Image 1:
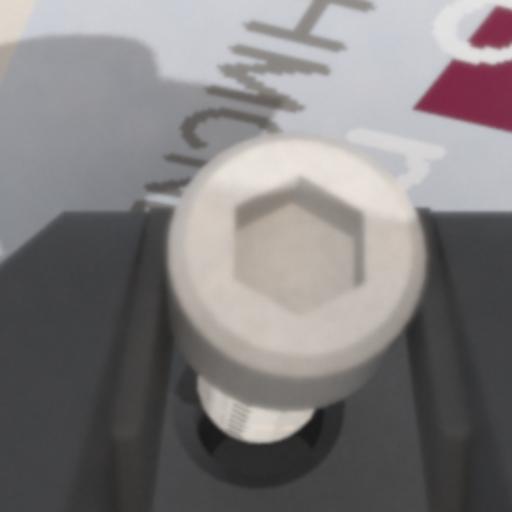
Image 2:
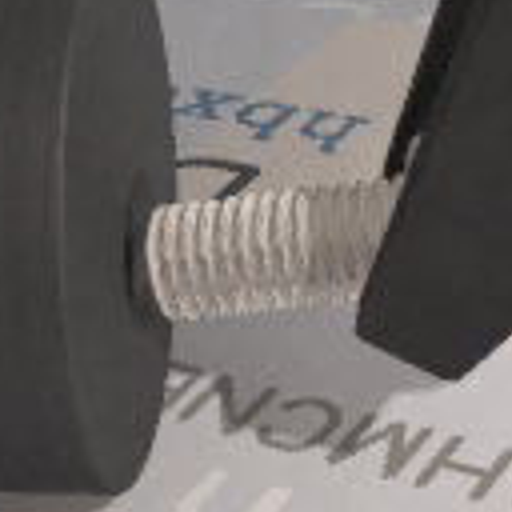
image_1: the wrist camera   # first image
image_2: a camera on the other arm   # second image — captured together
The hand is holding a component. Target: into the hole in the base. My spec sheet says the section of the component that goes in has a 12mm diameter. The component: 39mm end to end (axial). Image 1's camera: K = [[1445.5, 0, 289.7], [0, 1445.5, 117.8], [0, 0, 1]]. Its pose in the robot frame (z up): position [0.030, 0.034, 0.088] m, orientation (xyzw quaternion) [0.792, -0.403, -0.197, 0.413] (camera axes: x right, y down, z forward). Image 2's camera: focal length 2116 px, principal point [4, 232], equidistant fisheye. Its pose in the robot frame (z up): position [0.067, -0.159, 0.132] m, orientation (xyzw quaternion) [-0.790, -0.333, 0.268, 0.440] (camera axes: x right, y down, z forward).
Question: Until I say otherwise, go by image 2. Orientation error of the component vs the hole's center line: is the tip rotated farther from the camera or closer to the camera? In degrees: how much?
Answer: 10° farther
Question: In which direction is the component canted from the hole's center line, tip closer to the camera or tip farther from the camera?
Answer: Farther
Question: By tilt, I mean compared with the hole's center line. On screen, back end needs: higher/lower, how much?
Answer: Lower, 6°
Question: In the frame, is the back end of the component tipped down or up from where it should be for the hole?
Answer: up
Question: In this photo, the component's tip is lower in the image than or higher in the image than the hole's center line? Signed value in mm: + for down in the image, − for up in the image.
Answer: 1.2
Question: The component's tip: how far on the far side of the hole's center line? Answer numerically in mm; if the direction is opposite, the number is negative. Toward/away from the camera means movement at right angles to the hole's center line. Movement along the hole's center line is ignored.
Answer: 0.6
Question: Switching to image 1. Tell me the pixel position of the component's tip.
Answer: [259, 382]
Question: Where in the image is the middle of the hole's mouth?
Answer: [258, 405]
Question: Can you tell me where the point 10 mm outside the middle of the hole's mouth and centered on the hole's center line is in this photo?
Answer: [255, 359]
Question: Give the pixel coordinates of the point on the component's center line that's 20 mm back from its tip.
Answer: [277, 321]
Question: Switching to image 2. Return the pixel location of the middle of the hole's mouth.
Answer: [141, 251]
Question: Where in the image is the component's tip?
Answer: [165, 263]
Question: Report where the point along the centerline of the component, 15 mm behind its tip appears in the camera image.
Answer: [309, 246]
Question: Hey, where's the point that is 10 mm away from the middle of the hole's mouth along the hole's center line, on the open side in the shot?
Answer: [241, 251]
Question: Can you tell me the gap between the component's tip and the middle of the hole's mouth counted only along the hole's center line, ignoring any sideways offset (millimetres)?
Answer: 2.3
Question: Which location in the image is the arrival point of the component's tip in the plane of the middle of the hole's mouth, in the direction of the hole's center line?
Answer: [142, 263]
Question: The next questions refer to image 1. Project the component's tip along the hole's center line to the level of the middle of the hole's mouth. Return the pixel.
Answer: [259, 393]
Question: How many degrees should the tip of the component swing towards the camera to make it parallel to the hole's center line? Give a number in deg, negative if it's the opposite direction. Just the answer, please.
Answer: 11
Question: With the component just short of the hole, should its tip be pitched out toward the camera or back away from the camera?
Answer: Out toward the camera
